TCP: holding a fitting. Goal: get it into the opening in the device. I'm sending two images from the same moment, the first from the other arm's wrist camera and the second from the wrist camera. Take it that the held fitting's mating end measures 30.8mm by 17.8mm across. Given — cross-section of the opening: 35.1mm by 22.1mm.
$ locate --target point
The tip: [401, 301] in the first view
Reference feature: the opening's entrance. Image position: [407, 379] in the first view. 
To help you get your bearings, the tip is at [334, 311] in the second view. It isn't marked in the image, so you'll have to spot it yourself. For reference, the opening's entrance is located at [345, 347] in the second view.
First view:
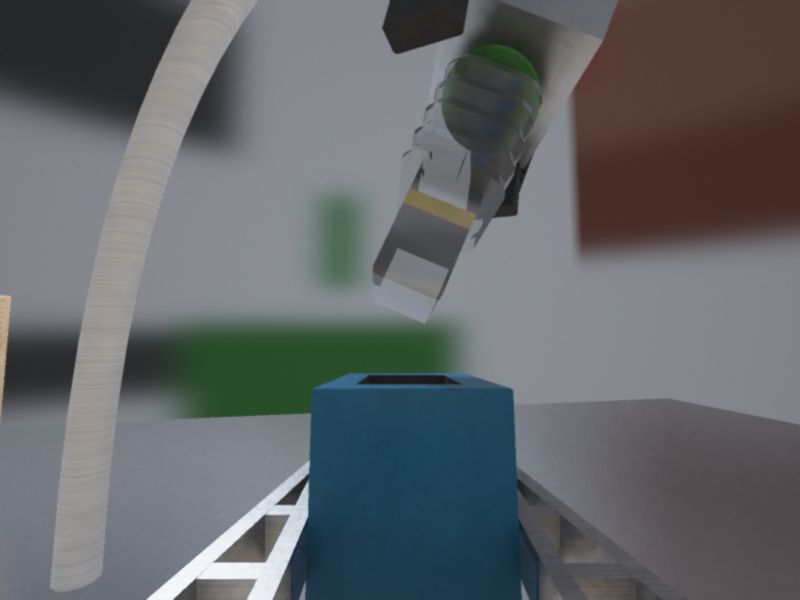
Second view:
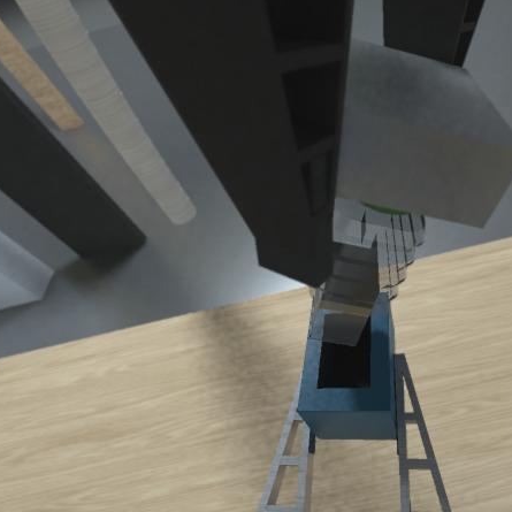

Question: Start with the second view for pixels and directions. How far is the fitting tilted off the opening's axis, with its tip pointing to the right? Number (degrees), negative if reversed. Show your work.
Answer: Tip at [334, 311]
50 mm back along its center line: [366, 216]
If it were straight, that would be at [302, 226]
The difference has a component of 64.5 px to the right
At about 3.12 px/mm, that's 64.5 / 3.12 = 20.7 mm
Its rear end leans asin(20.7 / 50) = 24° that way, so its tip points to the left
Answer: -24

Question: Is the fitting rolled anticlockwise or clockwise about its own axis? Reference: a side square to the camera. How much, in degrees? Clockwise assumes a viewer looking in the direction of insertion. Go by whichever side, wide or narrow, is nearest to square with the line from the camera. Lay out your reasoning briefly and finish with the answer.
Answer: Across its tip, its midline runs from [313, 308] to [354, 315]
Square to the camera, that would run from [314, 304] to [353, 318]
So it's rolled about 12° anticlockwise
Answer: anticlockwise, 12°

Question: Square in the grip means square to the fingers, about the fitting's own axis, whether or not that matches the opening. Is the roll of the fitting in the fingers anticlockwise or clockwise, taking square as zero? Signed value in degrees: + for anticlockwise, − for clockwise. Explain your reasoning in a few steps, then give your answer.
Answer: Across its tip, its midline runs from [313, 308] to [354, 315]
Square in the fingers, that would run from [317, 300] to [351, 323]
So it's rolled about 29° anticlockwise
Answer: 29

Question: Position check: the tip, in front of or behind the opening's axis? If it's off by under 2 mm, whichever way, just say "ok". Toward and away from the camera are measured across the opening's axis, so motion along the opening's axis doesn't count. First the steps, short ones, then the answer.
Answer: The second view: tip at [334, 311], opening at [345, 347]
The first view: tip at [401, 301], opening at [407, 379]
Let g be the gap along the axis, d the offset away from the second view's camera, and s the offset to the right in the second view
s ≈ 0.8 mm
In the second view it looks 14.8 mm out along the axis: 0.48 g + 0.88 d = 14.8
In the first view it looks 20.6 mm out along the axis: 1.0 g + 0.06 d + 0.02 s = 20.6
Solving: g = 20.2 mm, d = 5.8 mm
Answer: behind

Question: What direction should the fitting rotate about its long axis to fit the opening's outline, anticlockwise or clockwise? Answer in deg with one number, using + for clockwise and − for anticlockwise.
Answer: 1

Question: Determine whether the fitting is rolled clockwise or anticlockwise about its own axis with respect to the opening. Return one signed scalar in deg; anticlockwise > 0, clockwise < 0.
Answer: 1
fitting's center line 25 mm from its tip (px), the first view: [436, 223]
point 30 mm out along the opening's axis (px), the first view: [407, 261]
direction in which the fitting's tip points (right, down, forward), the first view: [-0.39, 0.88, -0.26]
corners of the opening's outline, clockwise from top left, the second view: [324, 314], [371, 311], [370, 388], [316, 388]
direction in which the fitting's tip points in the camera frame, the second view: [-0.23, 0.74, 0.63]
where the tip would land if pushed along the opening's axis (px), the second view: [343, 336]
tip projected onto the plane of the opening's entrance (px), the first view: [401, 377]
